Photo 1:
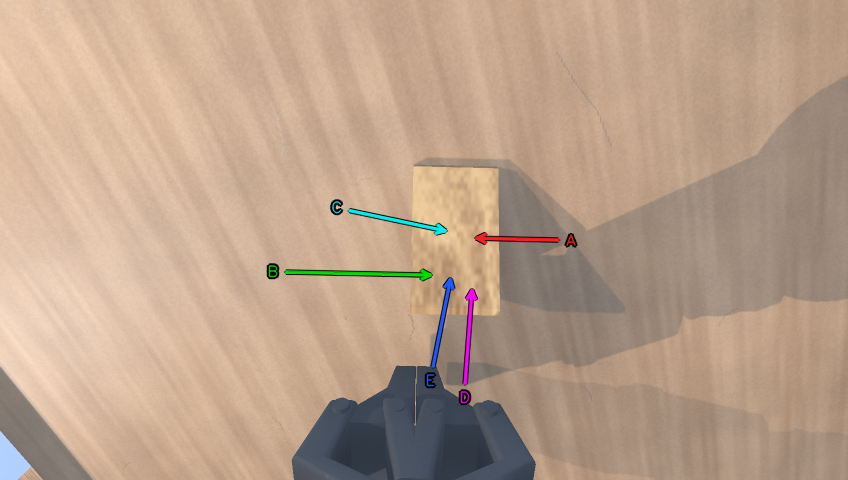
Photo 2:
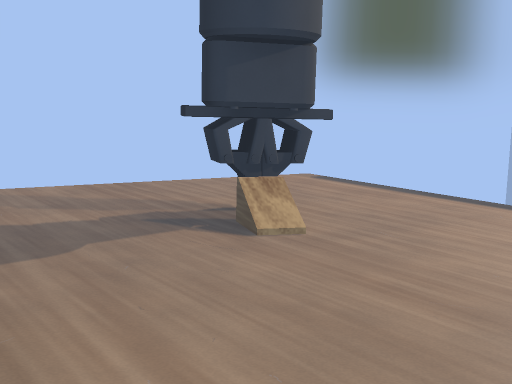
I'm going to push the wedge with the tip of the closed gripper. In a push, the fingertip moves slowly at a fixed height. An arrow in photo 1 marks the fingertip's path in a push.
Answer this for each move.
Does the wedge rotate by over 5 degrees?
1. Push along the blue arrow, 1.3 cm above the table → No
